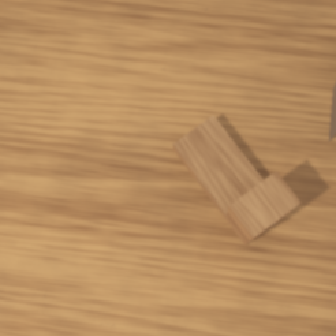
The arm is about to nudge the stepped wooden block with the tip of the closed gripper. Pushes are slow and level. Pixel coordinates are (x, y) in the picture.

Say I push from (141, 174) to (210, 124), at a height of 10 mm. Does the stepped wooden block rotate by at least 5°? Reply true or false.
true

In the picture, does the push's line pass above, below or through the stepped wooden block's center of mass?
Above it

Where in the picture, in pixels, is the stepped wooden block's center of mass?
(241, 191)

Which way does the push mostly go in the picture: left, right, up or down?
right
